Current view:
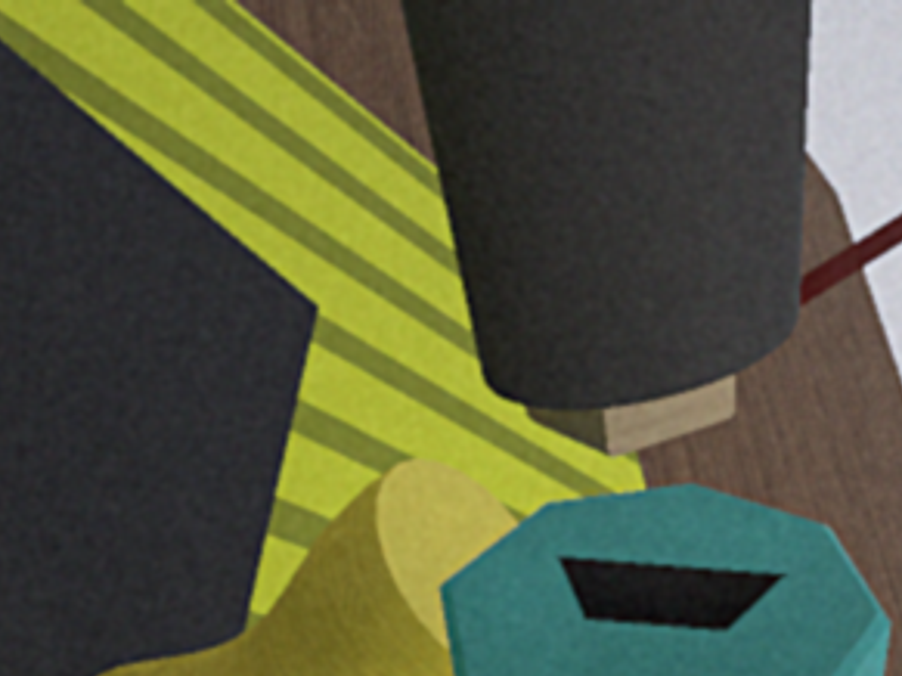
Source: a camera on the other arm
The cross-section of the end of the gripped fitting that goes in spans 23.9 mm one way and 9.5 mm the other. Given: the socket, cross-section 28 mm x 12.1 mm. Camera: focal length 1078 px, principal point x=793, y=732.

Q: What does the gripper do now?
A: Swing the gripped fitting's tail end 8 deg away from the viewer, pivoting on its tip. Twist it 36 deg clockwise, as seen from its tail end. Move the gripped fitting 2.3 mm toward the viewer. Then push it straight in.
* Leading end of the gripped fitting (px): x=652, y=414
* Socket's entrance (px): x=664, y=594
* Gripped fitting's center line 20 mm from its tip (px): x=637, y=225
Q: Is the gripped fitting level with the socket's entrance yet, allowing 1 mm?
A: No
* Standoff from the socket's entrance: 21.5 mm
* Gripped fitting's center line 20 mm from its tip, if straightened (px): x=643, y=212
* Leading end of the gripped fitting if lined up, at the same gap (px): x=657, y=424
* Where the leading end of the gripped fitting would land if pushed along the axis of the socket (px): x=659, y=582
